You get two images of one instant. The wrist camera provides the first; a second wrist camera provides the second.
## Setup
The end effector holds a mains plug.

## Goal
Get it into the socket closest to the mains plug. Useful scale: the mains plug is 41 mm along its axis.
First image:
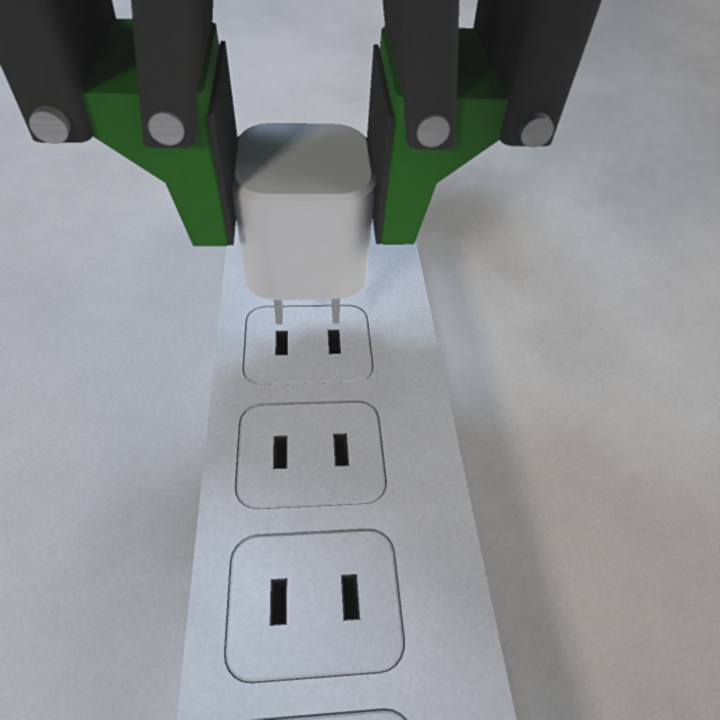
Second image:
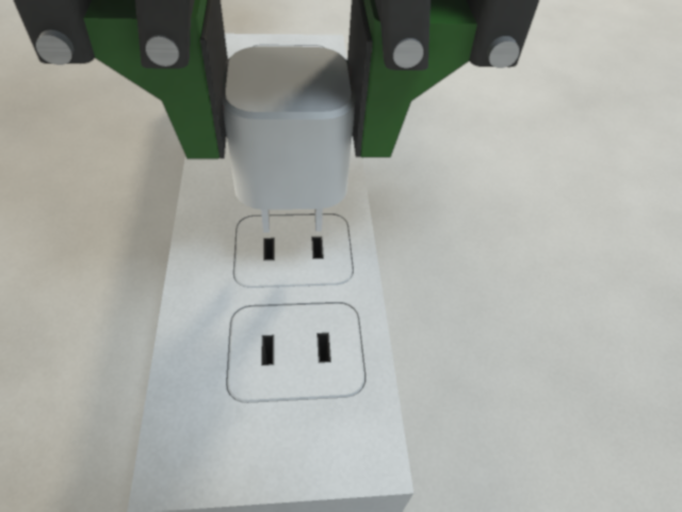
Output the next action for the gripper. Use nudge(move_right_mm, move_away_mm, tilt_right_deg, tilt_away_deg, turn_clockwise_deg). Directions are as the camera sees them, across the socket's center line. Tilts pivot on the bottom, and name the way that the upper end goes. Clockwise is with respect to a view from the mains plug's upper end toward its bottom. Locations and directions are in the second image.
nudge(0.0, 0.0, 0, 0, 0)
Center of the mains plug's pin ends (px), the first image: (307, 314)
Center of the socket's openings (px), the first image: (308, 342)
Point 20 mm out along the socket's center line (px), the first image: (306, 283)
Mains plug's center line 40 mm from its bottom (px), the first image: (303, 159)
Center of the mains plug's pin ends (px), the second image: (292, 223)
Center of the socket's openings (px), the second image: (293, 248)
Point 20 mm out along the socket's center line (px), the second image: (291, 193)
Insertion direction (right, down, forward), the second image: [-0.05, 0.62, 0.78]
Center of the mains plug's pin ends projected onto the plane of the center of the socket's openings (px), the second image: (293, 248)
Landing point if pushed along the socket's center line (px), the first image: (308, 342)
